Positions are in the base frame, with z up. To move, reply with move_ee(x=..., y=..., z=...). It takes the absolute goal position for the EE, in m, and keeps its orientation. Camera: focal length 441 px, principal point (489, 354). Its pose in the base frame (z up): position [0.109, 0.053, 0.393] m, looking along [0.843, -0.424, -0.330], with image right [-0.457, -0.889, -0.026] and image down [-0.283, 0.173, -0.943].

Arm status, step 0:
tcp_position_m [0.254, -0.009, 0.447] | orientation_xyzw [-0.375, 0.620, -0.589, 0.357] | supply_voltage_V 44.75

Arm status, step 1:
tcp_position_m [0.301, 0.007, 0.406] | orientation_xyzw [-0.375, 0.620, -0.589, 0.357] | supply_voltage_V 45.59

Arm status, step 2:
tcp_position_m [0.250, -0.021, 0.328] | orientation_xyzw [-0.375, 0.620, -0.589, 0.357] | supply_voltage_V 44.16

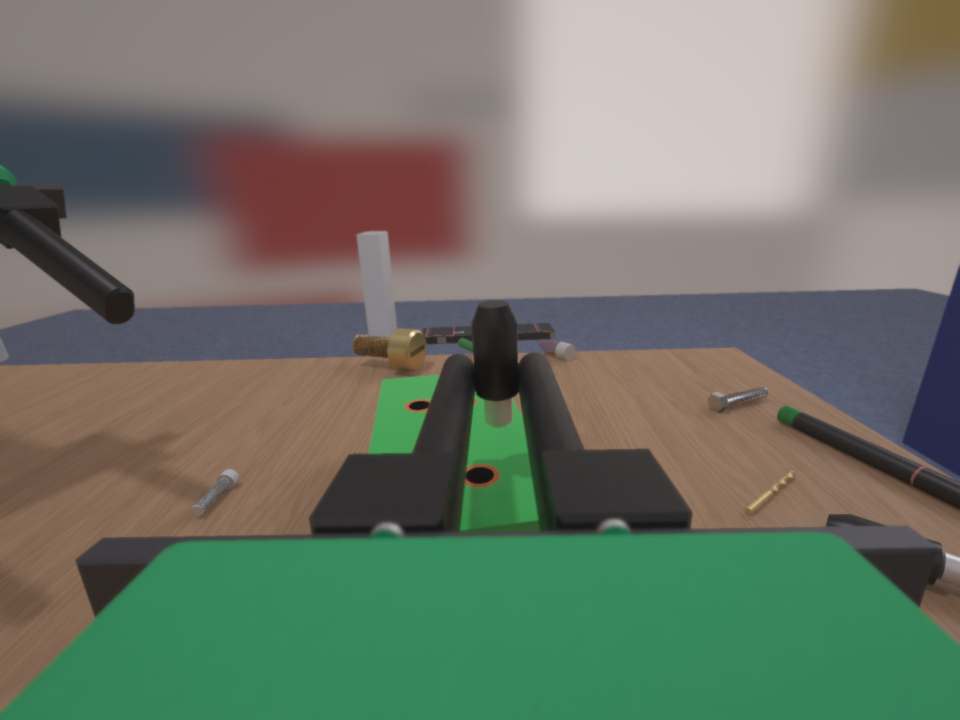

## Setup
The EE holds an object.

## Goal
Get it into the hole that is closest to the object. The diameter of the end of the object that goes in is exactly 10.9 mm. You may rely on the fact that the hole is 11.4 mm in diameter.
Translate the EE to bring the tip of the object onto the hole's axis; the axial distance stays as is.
move_ee(x=0.245, y=-0.010, z=0.328)
